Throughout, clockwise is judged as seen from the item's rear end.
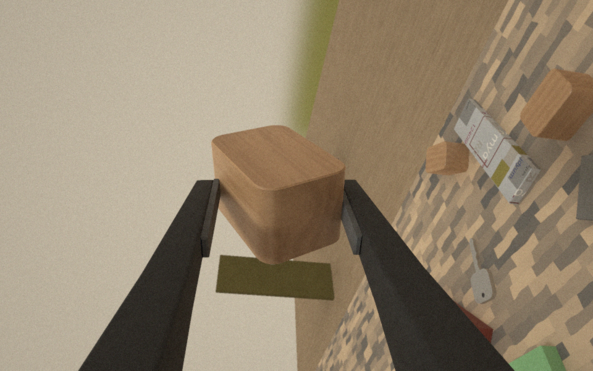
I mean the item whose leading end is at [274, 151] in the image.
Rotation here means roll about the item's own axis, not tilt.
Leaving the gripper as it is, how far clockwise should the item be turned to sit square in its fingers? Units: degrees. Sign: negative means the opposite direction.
-26.0
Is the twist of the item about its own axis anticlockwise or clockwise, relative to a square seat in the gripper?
Clockwise
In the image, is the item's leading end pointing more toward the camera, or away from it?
Toward
